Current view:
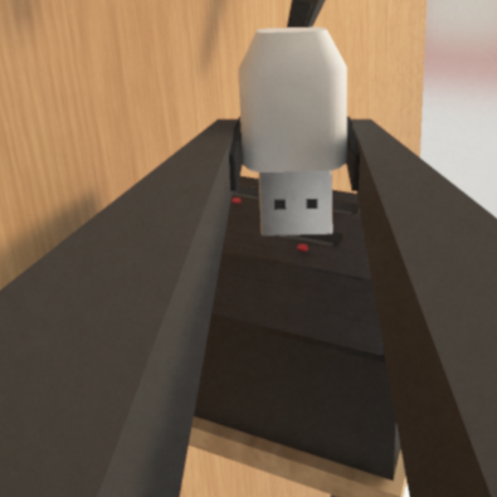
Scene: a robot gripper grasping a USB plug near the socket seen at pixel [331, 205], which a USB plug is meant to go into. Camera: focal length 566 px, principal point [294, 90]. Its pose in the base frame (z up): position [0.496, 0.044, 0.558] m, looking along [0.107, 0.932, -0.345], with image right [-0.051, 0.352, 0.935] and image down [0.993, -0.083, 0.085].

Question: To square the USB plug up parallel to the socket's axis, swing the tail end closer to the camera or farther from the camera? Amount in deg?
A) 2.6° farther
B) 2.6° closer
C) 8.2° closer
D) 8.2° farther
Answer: B
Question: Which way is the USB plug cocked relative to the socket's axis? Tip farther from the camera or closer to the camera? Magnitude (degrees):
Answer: Closer, 2.6°
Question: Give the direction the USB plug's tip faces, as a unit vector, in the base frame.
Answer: [0.99, 0.14, 0.03]
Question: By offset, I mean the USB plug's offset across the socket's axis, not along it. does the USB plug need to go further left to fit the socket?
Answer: no
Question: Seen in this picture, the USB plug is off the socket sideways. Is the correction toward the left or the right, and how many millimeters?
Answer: Toward the right, 7 mm
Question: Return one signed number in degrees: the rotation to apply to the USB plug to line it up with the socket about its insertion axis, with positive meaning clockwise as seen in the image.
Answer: 20.8
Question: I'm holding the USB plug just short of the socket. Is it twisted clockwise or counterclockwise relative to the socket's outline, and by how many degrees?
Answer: Counterclockwise, 20.8 degrees.
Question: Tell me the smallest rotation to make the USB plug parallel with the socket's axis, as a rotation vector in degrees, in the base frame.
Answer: [0, 2, 2]
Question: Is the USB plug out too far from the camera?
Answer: No
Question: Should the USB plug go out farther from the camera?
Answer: Yes
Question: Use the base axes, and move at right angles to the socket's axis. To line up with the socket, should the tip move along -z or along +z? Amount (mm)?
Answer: -z, 3 mm
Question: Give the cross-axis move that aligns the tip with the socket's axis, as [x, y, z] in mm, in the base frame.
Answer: [-5.4, 29.8, -3.1]
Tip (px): [296, 229]
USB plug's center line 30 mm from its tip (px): [291, 56]
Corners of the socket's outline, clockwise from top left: [308, 196], [361, 204], [356, 215], [301, 206]
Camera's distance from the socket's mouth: 13.1 cm
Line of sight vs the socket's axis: 62.7°
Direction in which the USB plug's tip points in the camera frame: [0.03, 0.97, 0.23]
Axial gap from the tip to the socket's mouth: 11 mm
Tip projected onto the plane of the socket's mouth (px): [297, 283]
